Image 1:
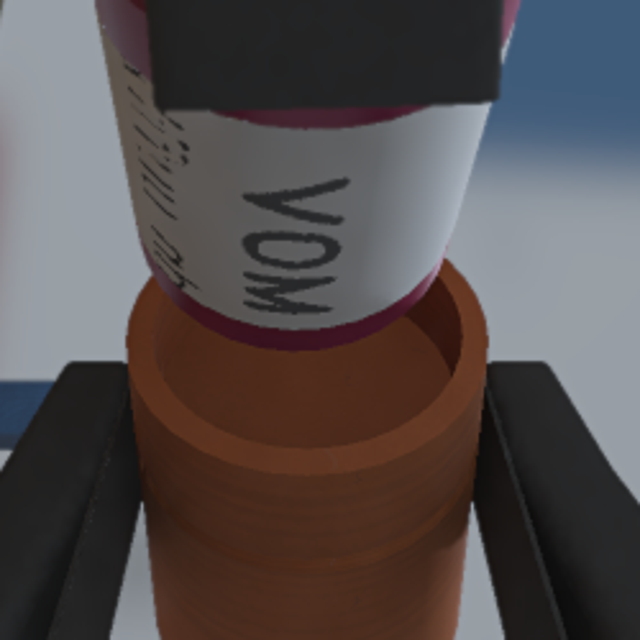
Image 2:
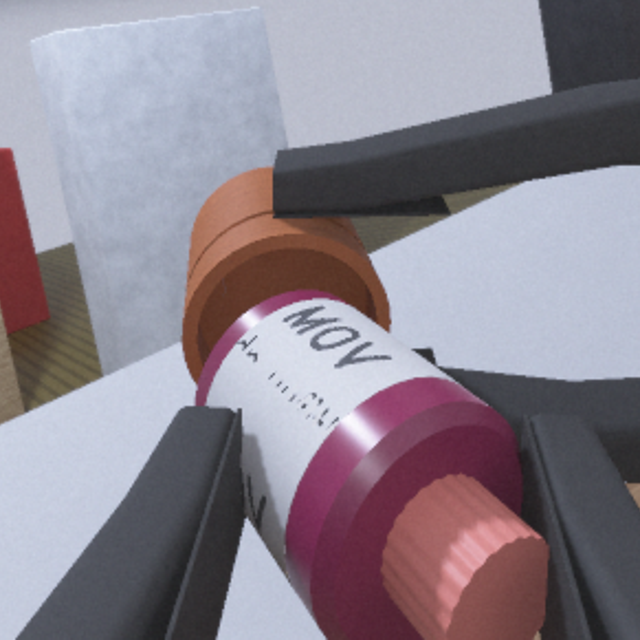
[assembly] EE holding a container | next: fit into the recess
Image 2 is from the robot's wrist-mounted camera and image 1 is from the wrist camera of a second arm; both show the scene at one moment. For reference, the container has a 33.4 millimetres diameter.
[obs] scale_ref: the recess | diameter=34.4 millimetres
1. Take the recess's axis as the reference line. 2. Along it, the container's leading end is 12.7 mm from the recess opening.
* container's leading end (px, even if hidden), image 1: (294, 209)
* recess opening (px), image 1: (307, 317)
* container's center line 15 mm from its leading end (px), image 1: (298, 121)
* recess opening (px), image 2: (289, 332)
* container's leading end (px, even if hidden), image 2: (283, 378)
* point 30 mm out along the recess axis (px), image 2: (308, 434)
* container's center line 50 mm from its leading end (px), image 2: (473, 576)
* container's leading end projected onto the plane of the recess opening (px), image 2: (277, 340)
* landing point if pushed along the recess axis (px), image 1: (294, 302)

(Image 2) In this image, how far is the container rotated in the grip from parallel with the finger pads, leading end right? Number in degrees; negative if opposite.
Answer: -34.2

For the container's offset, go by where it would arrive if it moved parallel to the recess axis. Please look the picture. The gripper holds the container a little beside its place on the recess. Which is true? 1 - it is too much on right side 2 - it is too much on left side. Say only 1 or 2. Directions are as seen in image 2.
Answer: 2

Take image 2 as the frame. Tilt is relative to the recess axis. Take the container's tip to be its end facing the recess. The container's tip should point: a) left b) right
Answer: b

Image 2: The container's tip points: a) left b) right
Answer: a

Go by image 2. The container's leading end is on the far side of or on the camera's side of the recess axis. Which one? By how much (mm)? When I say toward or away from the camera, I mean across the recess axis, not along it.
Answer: far side, 1 mm

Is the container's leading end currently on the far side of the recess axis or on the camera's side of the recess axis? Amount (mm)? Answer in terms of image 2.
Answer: far side, 1 mm

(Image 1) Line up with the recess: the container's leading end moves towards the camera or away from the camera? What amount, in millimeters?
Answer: towards, 2 mm

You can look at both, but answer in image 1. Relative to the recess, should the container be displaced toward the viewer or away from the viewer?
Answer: Toward the viewer
